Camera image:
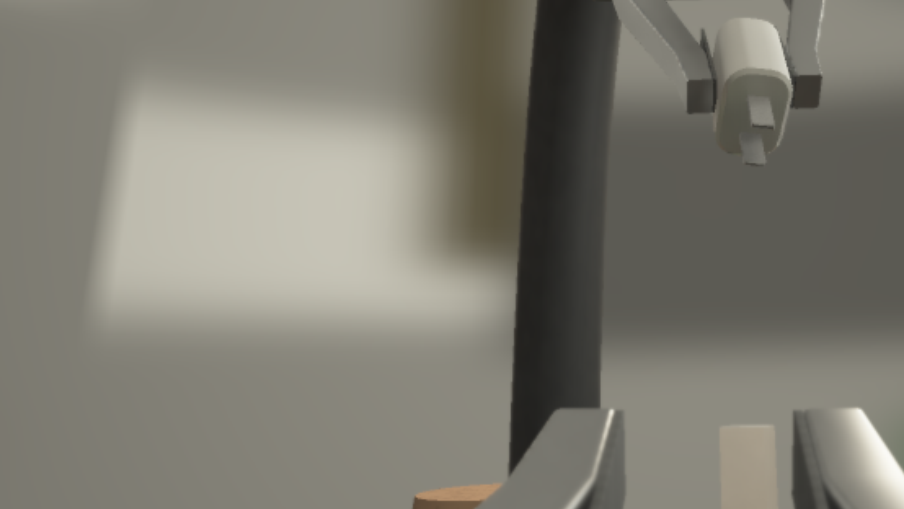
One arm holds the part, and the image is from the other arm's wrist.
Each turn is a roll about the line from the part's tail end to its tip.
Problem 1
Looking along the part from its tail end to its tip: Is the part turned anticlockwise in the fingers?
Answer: Yes
